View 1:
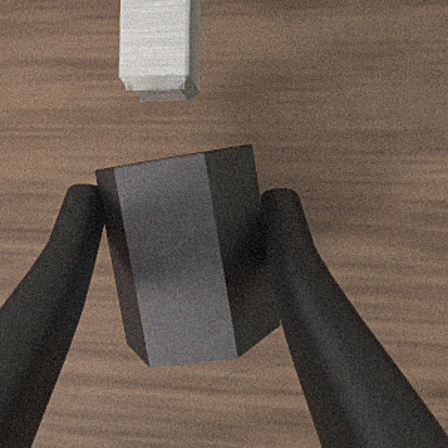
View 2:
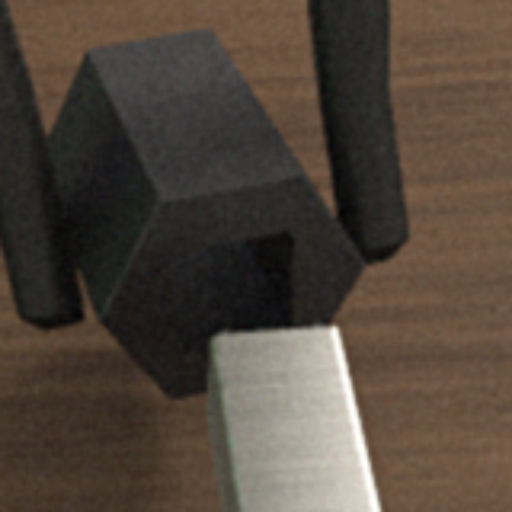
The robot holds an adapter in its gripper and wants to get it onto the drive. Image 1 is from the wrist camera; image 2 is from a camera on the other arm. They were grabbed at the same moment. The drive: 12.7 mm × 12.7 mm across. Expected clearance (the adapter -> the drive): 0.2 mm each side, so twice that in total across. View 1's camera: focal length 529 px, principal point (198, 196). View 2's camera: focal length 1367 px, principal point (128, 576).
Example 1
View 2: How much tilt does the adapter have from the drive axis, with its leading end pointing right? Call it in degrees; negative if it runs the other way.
11
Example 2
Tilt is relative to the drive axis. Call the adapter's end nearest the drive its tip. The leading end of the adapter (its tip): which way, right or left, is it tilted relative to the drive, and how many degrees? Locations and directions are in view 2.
Right, 11°
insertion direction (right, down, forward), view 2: [0.08, 0.83, -0.56]
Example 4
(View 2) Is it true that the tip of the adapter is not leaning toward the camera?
No
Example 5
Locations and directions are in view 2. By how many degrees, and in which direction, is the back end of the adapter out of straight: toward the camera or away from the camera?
8°, away from the camera
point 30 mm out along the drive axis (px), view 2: (230, 165)
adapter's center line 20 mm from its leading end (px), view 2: (185, 198)
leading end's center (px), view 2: (234, 294)
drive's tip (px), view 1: (160, 95)
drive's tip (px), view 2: (268, 361)
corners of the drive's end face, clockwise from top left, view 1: (124, 89), (183, 87), (193, 101), (140, 103)
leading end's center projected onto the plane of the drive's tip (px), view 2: (248, 372)
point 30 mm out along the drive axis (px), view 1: (157, 259)
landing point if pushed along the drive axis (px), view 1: (172, 97)
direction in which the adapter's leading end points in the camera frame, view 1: [-0.17, -0.98, -0.09]
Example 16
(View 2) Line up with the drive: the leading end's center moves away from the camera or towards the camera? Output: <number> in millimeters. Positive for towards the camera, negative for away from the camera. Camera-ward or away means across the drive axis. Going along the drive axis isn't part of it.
1.1
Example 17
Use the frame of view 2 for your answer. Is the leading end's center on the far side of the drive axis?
yes
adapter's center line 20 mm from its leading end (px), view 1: (189, 262)
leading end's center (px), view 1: (171, 157)
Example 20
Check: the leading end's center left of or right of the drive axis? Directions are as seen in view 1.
right
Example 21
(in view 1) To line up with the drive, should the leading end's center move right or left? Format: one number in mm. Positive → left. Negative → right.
2.2
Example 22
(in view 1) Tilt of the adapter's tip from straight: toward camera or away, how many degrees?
Toward, 8°
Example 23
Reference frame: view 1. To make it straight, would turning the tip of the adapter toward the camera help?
No
